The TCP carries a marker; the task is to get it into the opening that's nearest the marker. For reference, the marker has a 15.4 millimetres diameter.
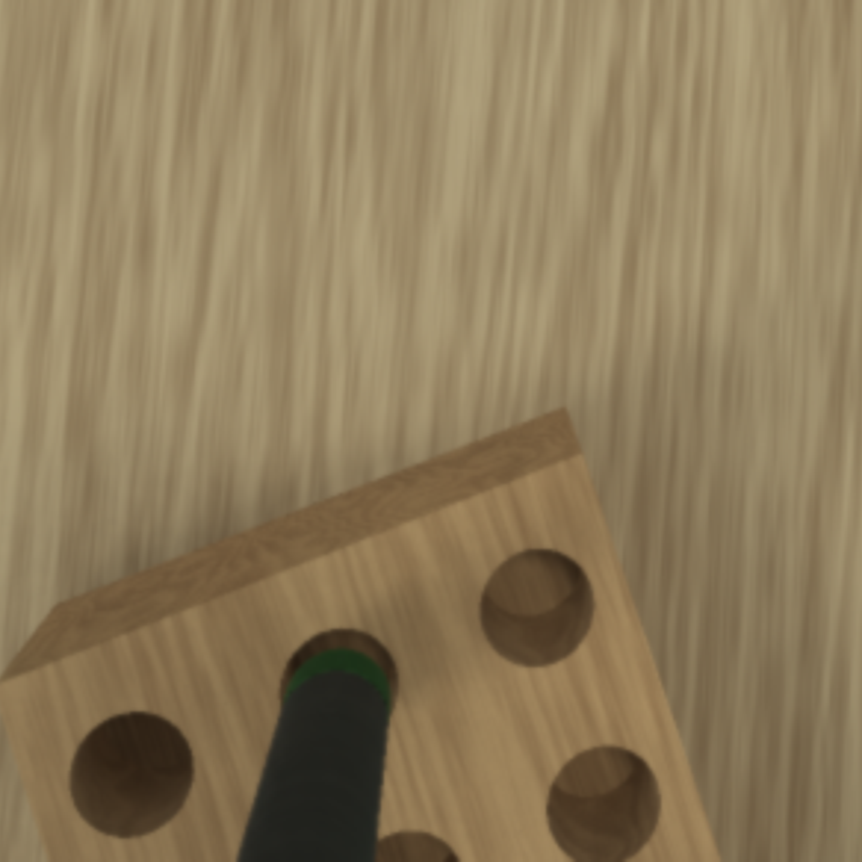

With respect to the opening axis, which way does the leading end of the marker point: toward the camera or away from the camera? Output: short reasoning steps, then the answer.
If it were straight, the marker would be seen about 24° from end-on
It's seen about 22° from end-on
Its rear end leans 24 - 22 = 2° toward the camera, so its leading end points away from the camera
Answer: Away
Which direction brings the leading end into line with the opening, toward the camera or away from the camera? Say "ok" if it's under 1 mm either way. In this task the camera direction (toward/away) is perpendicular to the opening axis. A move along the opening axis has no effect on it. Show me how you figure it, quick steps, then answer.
Leading end at (338, 701), opening at (339, 689)
Gap along the axis ≈ 7.5 mm
Pushed straight in, it lands at (342, 678)
Its miss has a component of 10.7 px toward the camera
Scale that way ≈ 6.96 px/mm
Offset = 10.7 / 6.96 = 1.5 mm
Answer: Away
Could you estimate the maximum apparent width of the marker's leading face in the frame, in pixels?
100 px
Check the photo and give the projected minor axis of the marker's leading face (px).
91 px
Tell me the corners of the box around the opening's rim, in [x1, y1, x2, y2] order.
[279, 628, 398, 750]
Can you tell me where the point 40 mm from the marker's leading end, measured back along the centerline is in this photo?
(309, 847)
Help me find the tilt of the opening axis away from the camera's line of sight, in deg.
24 deg
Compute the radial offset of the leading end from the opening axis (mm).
1.5 mm
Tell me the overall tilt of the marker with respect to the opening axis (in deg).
2 deg
